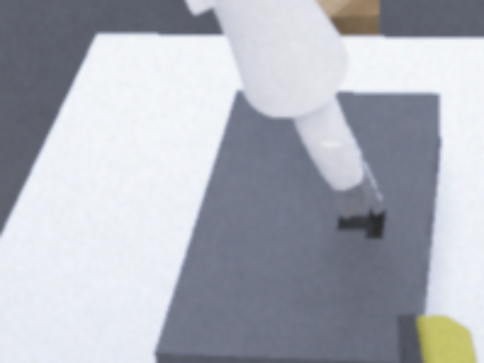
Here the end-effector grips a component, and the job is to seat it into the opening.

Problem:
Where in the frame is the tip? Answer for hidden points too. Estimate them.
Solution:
(361,205)

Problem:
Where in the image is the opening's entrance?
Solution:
(361,223)

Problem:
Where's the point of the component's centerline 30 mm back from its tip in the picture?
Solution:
(284,49)

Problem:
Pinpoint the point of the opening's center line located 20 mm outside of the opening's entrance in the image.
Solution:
(353,98)

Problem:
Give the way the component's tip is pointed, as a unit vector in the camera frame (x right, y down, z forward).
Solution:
[0.31, 0.63, 0.71]

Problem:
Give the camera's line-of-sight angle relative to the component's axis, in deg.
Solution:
43 deg

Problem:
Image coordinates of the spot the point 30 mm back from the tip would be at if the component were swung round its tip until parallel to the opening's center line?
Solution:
(349,9)

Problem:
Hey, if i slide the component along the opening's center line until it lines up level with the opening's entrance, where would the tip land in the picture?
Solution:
(362,216)

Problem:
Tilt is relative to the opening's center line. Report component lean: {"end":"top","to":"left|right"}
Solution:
{"end":"top","to":"left"}

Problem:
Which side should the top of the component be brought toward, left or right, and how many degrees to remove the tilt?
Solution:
Right, 15°

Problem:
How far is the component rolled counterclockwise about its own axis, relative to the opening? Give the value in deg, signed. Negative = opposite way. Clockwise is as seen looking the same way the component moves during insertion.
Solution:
20

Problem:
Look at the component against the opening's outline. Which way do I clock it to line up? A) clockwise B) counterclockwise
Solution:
A

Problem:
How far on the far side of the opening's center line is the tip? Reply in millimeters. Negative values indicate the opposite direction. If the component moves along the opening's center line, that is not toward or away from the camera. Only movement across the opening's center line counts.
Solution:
1.5

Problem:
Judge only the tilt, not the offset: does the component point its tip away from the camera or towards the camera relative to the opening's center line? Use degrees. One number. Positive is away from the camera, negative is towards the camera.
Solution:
11

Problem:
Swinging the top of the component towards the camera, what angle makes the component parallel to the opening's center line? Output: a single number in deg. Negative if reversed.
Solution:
-11
